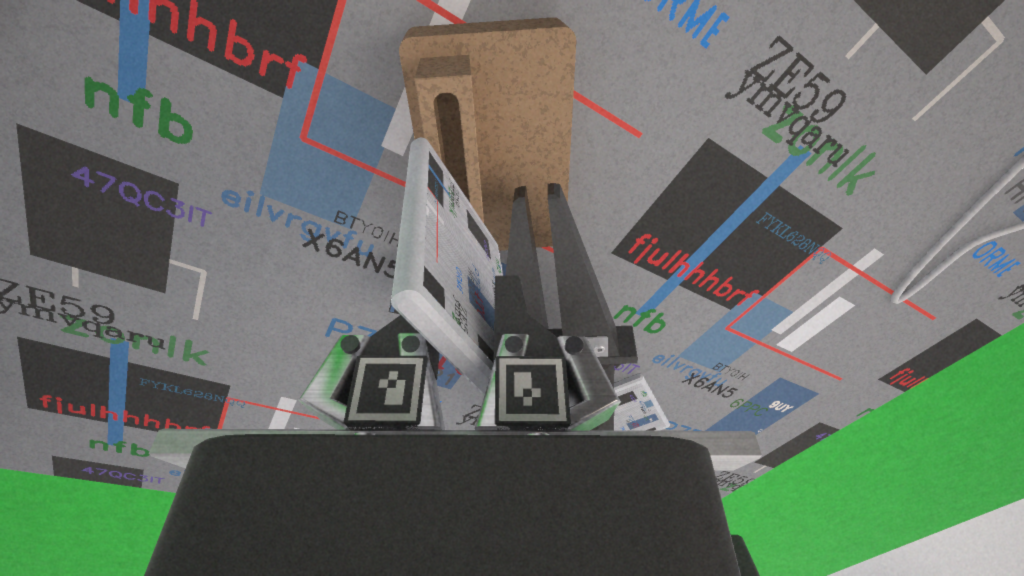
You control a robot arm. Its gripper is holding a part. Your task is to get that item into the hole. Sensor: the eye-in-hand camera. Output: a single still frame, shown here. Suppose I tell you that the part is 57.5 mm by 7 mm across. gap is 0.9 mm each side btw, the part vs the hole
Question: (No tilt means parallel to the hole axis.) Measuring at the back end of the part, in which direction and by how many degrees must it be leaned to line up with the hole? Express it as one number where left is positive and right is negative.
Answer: +2°
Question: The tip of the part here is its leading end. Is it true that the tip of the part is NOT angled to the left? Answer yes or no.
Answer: no
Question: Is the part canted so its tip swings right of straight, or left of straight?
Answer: Left
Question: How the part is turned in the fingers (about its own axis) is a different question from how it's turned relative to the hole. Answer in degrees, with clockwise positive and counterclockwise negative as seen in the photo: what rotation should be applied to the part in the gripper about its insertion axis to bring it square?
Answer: +28°
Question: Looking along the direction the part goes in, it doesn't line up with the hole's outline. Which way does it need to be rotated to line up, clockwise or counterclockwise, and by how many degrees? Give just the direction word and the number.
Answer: clockwise 25
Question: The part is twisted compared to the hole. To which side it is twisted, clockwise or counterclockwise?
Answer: Counterclockwise
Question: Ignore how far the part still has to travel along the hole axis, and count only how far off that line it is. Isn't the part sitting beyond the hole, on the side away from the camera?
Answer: Yes
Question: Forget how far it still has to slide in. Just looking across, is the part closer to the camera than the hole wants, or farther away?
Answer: farther away
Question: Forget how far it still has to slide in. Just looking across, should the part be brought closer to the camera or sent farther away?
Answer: closer
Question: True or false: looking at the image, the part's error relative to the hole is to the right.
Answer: True
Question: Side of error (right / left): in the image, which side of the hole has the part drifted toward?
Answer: Right
